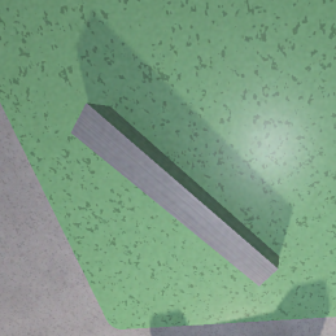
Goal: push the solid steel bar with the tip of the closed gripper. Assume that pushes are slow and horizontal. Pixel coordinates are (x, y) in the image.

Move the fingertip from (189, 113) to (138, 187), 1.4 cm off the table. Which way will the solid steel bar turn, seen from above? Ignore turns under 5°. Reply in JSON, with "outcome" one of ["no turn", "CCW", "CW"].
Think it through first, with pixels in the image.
In the image, it goes mostly down.
The center of mass is at (191, 203).
The push's line passes left of the center of mass.
Pushing down, left of the center of mass, turns it counterclockwise.
Answer: {"outcome": "CCW"}
